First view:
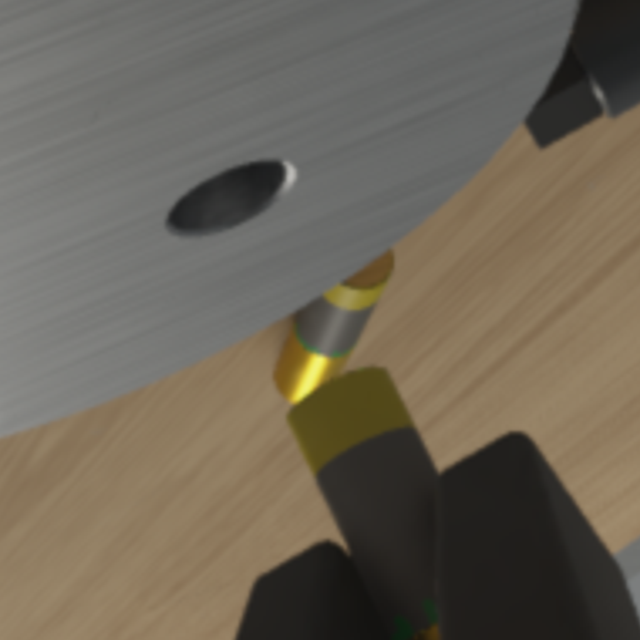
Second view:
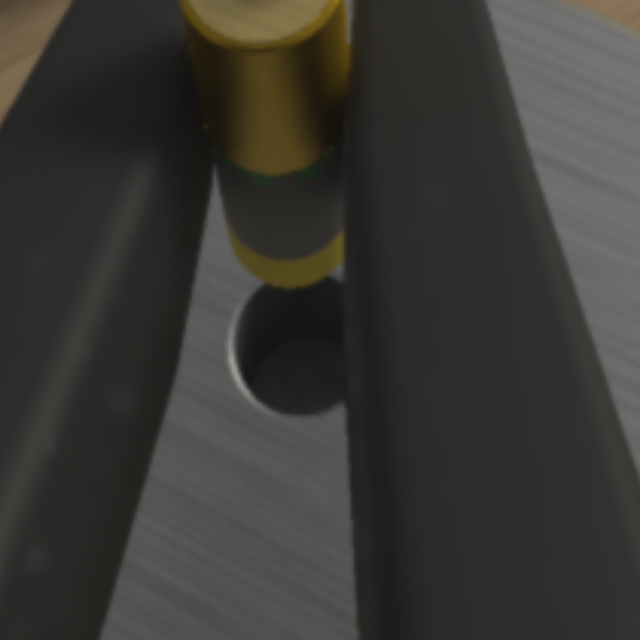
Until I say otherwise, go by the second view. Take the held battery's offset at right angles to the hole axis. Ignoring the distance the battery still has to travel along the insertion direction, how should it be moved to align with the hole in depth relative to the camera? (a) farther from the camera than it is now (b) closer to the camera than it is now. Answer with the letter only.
b
